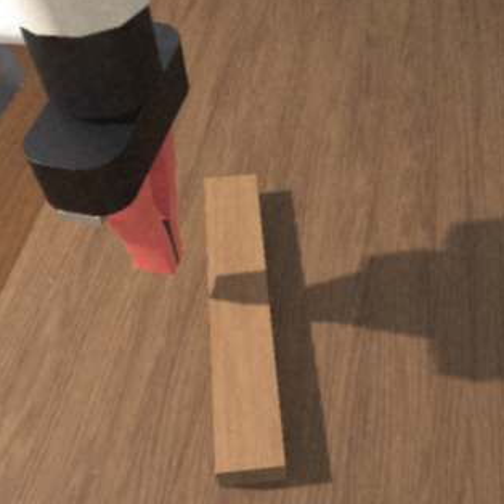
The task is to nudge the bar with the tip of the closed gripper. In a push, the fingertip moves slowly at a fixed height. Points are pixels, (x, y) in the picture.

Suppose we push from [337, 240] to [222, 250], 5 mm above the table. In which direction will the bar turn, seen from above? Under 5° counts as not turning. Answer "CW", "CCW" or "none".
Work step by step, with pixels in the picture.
In the picture, it goes mostly left.
The center of mass is at [240, 310]. Projected to the push's height, it's at [241, 314].
The push's line passes above the center of mass.
Pushing left, above the center of mass, turns it counterclockwise.
Answer: CCW
